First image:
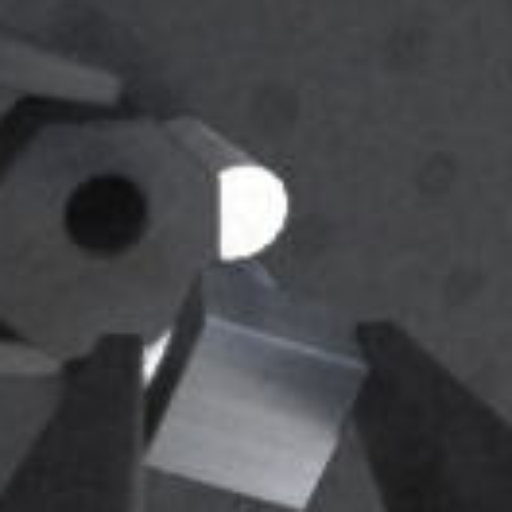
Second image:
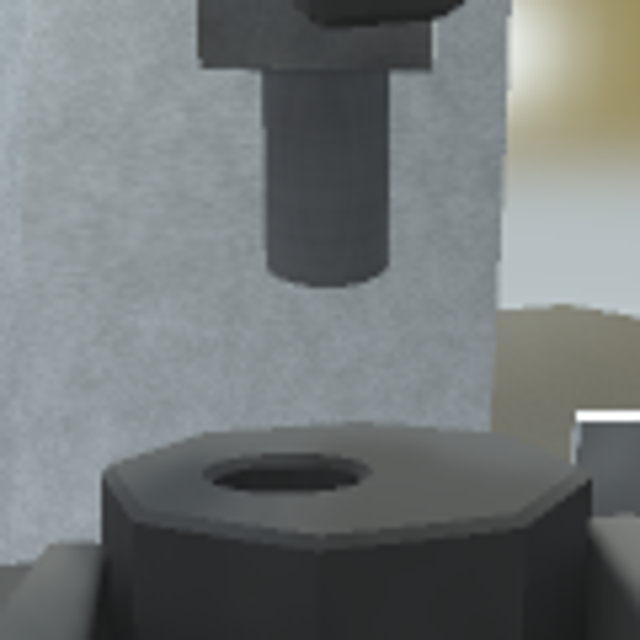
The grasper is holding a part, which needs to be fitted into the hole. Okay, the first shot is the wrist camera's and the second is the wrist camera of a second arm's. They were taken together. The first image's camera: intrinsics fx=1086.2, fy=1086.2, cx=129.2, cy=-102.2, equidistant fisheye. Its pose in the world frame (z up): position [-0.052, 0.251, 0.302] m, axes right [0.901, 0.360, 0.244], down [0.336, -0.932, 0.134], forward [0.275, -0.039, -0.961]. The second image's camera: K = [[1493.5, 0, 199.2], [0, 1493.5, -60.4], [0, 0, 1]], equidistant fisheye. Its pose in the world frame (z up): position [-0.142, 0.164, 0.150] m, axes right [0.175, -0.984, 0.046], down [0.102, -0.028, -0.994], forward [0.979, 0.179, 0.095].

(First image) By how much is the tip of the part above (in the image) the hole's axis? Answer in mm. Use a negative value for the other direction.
-10.3
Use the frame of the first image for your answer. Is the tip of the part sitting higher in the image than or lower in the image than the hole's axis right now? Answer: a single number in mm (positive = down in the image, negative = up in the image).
+10.3
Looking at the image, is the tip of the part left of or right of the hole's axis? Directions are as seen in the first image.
right
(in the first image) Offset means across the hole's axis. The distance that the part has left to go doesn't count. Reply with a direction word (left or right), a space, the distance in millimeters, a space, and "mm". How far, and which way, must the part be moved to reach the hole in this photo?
left 19.3 mm
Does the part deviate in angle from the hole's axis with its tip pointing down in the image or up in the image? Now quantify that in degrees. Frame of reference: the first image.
down, 5°
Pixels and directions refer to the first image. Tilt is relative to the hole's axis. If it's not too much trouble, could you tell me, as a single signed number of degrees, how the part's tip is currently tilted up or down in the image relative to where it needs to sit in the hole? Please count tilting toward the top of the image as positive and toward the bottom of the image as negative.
-5°
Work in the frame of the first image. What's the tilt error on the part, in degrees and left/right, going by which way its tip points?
17° right
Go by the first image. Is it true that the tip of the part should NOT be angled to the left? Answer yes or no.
no
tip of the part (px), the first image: (233, 294)
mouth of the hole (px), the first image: (105, 216)
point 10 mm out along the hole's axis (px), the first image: (118, 234)
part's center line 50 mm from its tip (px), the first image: (254, 412)
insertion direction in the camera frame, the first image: [-0.27, -0.08, 0.96]
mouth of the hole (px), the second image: (287, 472)
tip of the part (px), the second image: (327, 262)
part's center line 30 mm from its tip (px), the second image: (325, 33)
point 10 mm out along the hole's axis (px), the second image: (286, 387)
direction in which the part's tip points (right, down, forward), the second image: [0.03, 0.98, 0.20]
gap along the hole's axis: 22.1 mm
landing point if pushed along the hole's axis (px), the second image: (328, 432)
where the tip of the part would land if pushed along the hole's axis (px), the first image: (195, 251)
